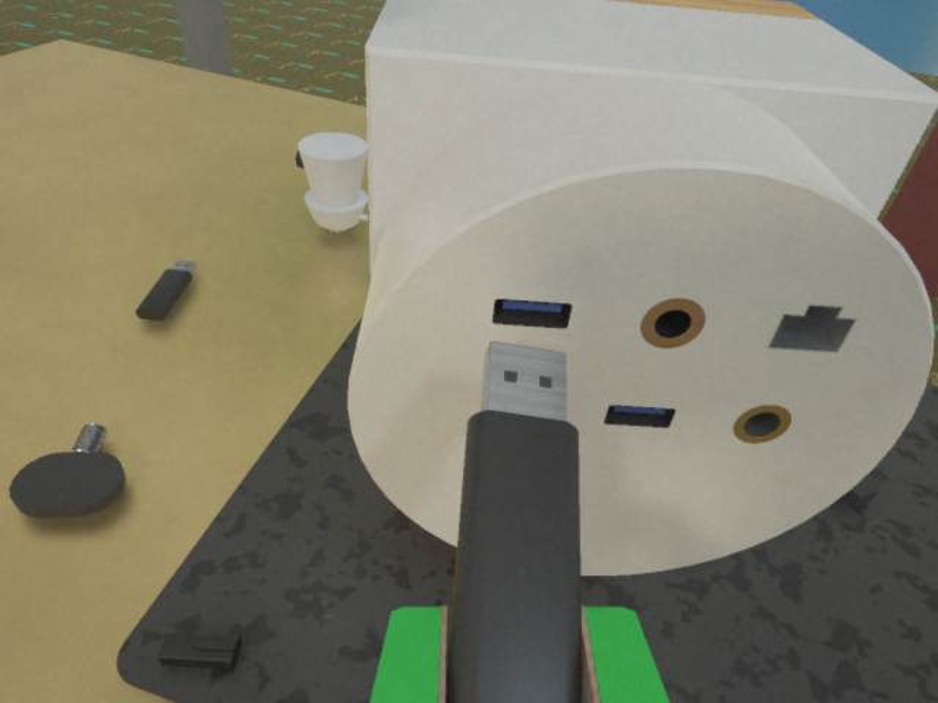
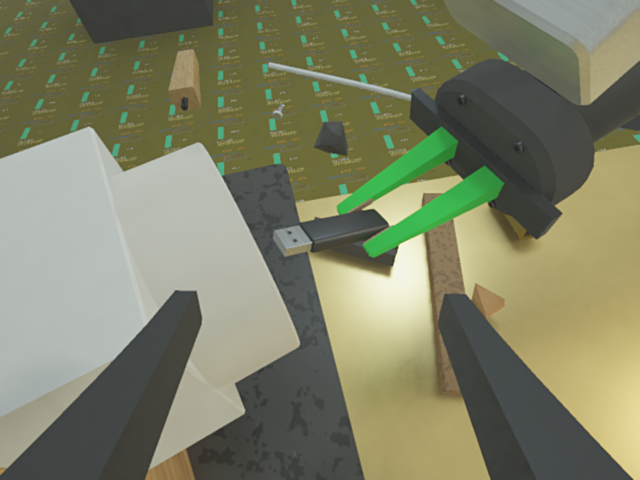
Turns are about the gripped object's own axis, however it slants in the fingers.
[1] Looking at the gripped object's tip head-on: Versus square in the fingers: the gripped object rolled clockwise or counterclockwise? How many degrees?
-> 11.0° counterclockwise
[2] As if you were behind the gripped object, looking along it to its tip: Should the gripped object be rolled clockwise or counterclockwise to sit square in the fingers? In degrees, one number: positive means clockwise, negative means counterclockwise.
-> -11.0
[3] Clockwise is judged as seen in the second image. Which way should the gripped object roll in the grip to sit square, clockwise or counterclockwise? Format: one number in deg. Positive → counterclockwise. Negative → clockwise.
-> -11.0
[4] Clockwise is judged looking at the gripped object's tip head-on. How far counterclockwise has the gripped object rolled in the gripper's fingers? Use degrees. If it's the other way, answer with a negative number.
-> 11.0
